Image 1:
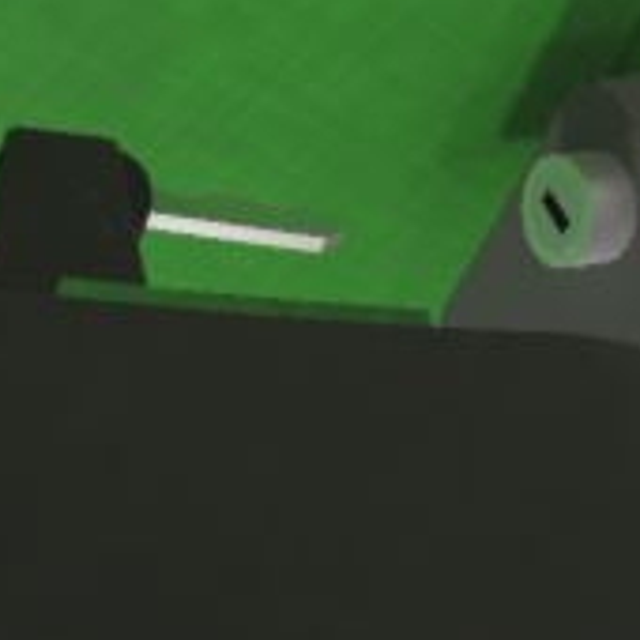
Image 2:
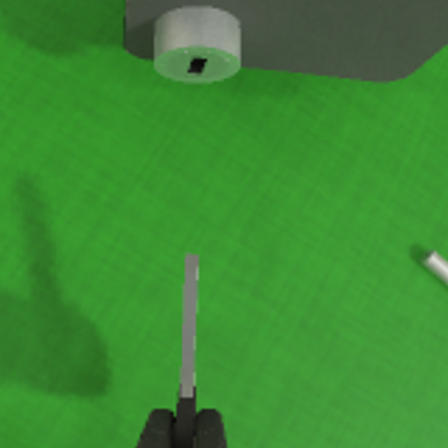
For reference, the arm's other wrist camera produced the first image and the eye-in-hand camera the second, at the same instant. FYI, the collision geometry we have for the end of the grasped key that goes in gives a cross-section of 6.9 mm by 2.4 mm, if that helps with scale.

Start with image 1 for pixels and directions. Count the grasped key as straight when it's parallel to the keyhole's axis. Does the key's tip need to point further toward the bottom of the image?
No
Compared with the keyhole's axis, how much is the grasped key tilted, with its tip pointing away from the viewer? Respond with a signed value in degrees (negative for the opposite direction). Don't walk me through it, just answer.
-10
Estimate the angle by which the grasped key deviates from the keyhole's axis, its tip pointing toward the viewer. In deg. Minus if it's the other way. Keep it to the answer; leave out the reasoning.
10
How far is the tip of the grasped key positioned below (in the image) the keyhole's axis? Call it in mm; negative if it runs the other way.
0
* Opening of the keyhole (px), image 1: (555, 211)
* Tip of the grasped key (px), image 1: (339, 232)
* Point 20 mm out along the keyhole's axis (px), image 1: (447, 224)
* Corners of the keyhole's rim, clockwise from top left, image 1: (548, 186), (571, 223), (562, 236), (540, 200)
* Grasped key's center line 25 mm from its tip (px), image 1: (163, 206)
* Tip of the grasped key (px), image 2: (192, 253)
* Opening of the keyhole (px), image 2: (197, 65)
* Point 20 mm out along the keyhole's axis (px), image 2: (196, 160)
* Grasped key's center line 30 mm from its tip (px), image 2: (186, 404)
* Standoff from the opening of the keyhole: 38 mm
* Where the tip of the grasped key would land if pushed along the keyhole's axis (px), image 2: (193, 65)
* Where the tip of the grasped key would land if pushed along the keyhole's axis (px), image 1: (557, 208)
